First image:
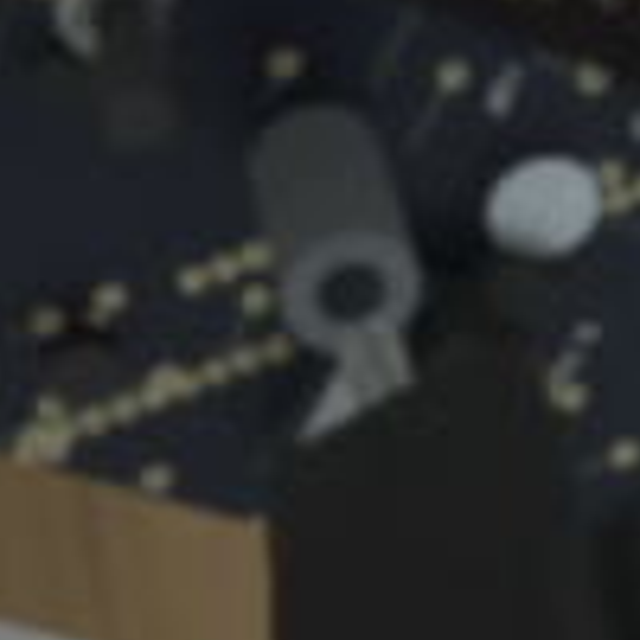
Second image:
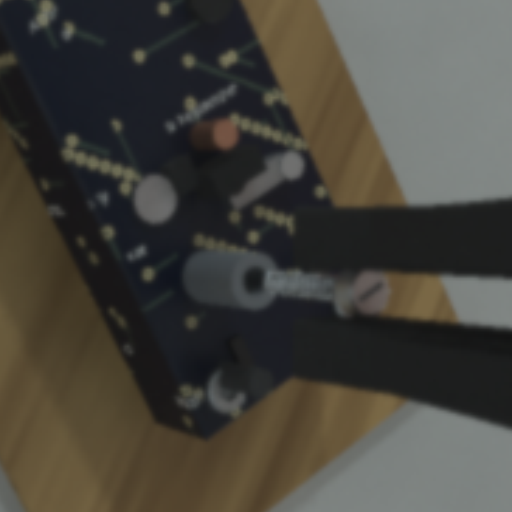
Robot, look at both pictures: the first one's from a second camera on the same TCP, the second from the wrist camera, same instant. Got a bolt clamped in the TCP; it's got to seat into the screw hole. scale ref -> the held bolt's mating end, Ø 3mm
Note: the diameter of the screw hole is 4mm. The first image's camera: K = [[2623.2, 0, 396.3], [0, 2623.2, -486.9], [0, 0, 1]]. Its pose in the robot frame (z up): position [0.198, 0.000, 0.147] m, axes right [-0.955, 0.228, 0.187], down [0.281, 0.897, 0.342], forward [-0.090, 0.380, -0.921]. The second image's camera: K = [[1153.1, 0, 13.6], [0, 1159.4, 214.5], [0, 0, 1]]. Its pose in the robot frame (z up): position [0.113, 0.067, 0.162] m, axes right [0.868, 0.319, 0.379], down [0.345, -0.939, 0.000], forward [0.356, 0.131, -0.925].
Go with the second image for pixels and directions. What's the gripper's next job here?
It's lined up and straight, so push it straight in.
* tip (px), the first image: (368, 341)
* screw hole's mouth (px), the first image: (351, 293)
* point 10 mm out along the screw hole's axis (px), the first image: (385, 416)
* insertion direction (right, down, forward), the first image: [-0.19, -0.34, 0.92]
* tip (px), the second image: (273, 282)
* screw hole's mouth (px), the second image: (255, 280)
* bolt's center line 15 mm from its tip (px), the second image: (347, 289)
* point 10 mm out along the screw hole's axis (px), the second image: (301, 285)
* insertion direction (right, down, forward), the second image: [-0.38, 0.00, 0.93]
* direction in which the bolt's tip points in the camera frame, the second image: [-0.38, 0.00, 0.93]
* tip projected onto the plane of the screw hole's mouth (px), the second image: (254, 280)
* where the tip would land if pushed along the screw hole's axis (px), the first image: (354, 291)
